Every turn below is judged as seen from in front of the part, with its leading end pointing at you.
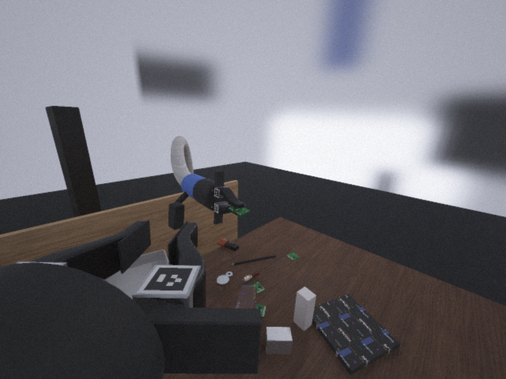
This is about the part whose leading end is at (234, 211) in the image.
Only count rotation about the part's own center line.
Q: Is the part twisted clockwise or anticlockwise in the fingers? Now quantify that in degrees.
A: 12.9 deg clockwise
